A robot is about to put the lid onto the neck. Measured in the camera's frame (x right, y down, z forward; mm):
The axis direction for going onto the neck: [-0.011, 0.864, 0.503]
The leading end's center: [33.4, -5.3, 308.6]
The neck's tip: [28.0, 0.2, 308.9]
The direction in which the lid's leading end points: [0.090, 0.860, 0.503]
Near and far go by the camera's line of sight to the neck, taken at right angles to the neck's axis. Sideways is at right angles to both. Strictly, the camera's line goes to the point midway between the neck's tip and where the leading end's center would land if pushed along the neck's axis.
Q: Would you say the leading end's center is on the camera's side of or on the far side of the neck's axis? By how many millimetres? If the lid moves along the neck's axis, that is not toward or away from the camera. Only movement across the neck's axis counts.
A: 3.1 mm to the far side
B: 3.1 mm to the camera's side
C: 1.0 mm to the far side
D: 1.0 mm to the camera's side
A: A
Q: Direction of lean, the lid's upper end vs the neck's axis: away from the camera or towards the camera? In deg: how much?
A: 0.8 degrees towards
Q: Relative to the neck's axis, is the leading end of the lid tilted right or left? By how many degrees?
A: 5.7 degrees right
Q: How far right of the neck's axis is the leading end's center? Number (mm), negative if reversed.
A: +5.0
